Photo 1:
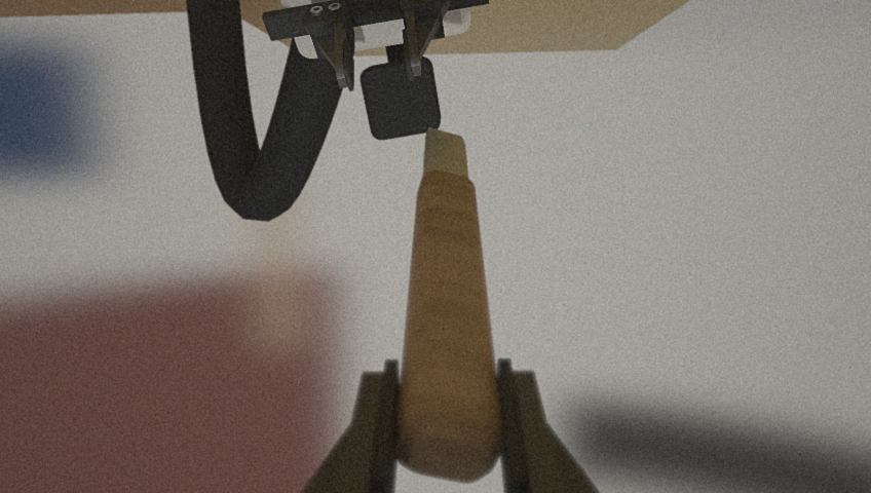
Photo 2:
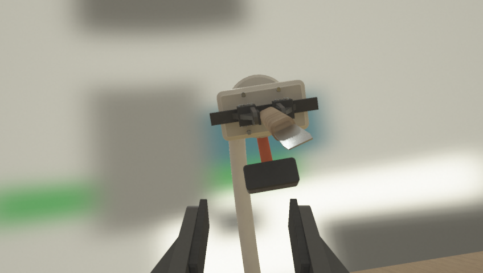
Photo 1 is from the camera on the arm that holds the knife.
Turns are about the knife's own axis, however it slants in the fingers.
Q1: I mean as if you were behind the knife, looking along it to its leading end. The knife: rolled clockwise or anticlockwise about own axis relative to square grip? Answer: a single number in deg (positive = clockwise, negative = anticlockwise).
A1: 16.9
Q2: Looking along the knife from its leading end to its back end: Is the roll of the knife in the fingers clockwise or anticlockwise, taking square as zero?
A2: Anticlockwise
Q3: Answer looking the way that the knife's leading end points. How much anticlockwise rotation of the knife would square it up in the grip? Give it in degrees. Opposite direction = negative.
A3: 16.9
